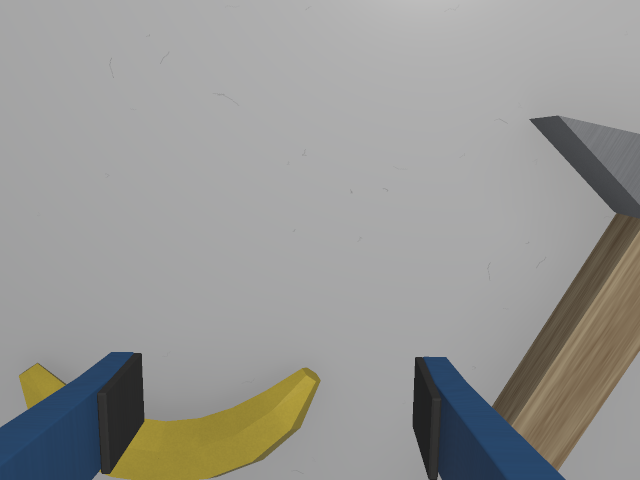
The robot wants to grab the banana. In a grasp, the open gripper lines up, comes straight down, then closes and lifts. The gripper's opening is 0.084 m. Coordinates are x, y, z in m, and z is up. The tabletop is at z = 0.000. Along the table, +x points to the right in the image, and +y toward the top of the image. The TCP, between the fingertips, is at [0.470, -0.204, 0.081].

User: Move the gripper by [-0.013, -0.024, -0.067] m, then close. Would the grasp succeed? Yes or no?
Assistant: No

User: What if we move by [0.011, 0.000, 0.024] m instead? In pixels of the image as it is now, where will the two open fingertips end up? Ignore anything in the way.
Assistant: [157, 424] and [468, 429]

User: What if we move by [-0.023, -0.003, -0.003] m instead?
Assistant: [75, 391] and [339, 395]

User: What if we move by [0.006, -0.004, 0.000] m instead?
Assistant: [162, 399] and [431, 403]

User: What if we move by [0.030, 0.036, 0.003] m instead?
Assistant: [235, 278] and [520, 282]

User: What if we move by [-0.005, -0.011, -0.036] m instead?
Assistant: [162, 374] and [384, 378]

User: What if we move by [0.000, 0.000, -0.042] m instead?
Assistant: [178, 341] and [397, 344]

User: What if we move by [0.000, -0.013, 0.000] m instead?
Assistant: [145, 426] and [412, 431]

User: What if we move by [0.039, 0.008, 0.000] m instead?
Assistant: [269, 363] and [542, 367]
